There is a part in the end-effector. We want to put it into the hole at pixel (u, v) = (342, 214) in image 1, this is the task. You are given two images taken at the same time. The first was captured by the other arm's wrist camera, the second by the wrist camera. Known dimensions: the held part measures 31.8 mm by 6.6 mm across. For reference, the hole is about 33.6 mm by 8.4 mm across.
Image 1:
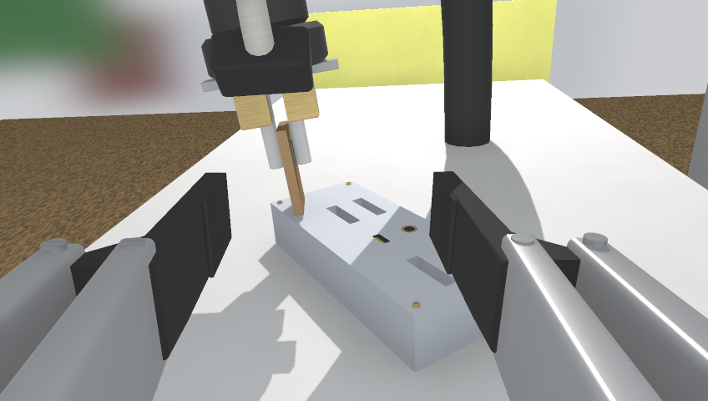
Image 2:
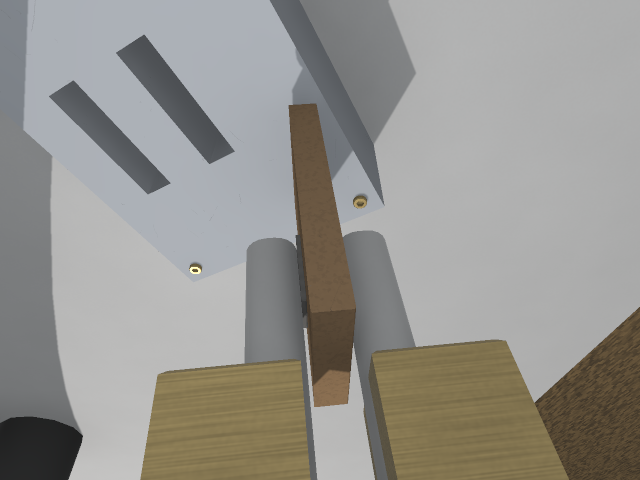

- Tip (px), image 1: (299, 207)
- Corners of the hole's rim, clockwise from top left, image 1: (325, 208), (335, 205), (360, 220), (349, 224)
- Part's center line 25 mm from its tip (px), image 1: (292, 174)
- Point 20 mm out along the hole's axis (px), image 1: (340, 187)
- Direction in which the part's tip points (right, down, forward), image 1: [0.16, 0.92, 0.36]
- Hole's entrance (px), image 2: (180, 106)
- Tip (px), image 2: (304, 159)
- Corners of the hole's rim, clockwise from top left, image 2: (115, 52), (144, 34), (235, 151), (209, 164)
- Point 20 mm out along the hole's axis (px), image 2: (159, 151)
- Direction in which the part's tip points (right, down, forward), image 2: [-0.10, -0.71, 0.70]
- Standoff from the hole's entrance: 1.9 mm
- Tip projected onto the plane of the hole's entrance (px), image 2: (304, 155)
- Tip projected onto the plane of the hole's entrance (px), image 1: (300, 209)
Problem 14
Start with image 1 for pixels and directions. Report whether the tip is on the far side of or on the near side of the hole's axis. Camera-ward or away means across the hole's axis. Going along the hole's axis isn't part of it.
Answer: Far side
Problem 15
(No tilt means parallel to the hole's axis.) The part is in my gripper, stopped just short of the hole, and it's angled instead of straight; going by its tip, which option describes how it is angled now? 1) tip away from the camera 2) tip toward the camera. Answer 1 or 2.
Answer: 2
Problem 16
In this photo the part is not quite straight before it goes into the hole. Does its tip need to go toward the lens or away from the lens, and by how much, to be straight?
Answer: Away from the lens, 1.9°
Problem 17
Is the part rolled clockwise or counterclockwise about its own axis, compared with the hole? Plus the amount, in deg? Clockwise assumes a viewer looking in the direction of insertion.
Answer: 27.4° clockwise
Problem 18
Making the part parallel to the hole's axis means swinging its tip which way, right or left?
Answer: Left
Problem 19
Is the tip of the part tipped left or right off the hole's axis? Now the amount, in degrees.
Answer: 5.4° right
